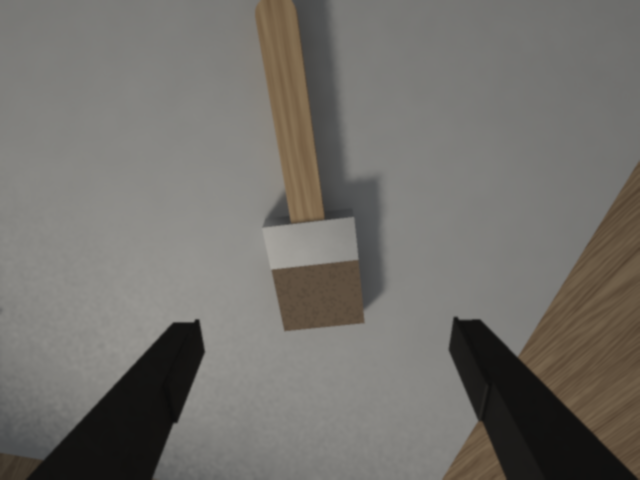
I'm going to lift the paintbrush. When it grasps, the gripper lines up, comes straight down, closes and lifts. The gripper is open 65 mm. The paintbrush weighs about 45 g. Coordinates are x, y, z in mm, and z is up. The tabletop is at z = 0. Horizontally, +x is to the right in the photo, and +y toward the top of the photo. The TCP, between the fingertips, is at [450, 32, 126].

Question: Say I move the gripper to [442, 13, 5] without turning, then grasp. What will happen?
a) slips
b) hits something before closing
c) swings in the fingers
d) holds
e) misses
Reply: d

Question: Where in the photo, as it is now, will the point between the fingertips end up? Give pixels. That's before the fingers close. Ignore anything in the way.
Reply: [310, 222]

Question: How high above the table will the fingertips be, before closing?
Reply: 5 mm

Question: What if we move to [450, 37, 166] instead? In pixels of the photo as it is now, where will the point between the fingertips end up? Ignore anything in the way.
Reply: [328, 459]

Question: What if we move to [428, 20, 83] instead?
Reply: [266, 285]

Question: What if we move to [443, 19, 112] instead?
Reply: [301, 339]

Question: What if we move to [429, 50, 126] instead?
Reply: [239, 274]
